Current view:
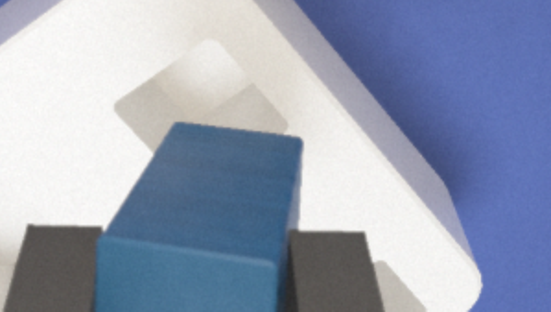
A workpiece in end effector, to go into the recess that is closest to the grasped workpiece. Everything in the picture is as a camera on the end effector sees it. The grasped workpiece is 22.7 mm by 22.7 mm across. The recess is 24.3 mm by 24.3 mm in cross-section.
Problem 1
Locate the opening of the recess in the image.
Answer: [200, 116]
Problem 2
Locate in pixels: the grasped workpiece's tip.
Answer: [234, 192]
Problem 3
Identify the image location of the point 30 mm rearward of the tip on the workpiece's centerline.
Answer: [198, 290]
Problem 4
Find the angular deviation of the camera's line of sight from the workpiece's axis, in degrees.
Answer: 26°
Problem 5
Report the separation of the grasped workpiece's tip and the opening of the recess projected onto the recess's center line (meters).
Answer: 0.0146 m
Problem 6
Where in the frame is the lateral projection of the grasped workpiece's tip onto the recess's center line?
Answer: [199, 168]
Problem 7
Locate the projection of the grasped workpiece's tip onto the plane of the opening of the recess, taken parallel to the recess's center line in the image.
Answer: [232, 139]
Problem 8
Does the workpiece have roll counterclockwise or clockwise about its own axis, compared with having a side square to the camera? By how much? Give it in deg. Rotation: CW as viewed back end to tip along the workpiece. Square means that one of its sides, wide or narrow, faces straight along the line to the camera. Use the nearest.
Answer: Counterclockwise, 17°
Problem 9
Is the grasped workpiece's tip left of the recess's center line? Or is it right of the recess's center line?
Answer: Right
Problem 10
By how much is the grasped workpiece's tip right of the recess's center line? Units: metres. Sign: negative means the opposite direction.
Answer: +0.0060
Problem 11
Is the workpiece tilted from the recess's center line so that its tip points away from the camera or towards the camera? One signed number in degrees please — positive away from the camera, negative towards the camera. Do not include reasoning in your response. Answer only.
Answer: +15
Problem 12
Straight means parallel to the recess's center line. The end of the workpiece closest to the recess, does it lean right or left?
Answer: It leans right.
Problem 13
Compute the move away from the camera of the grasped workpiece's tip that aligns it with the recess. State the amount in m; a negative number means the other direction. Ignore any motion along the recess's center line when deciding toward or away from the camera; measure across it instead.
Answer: -0.0048
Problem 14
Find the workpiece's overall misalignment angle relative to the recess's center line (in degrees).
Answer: 18°
